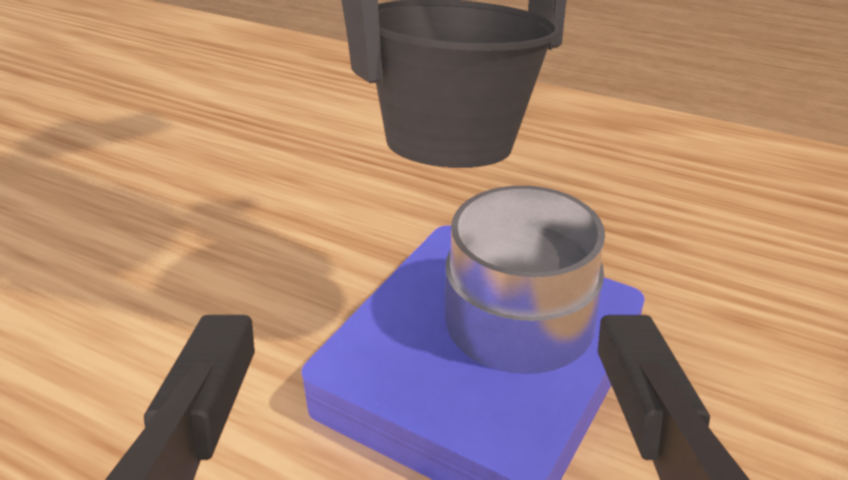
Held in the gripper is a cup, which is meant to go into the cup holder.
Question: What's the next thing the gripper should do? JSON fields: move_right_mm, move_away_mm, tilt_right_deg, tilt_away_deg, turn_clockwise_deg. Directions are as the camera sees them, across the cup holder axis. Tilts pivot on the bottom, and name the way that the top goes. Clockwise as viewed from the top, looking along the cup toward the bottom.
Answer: {"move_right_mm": 30.0, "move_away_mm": -8.0, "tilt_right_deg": -3, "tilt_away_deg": -10, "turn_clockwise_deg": 0}
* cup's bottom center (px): (449, 143)
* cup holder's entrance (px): (527, 227)
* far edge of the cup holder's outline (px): (526, 189)
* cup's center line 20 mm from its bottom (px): (453, 89)
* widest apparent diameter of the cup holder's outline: 140 px
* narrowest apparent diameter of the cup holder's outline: 83 px
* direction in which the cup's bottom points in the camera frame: [-0.06, 0.88, 0.47]
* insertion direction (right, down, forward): [0.01, 0.79, 0.61]
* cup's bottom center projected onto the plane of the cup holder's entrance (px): (448, 211)
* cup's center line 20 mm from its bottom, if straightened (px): (449, 93)
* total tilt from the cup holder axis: 10°
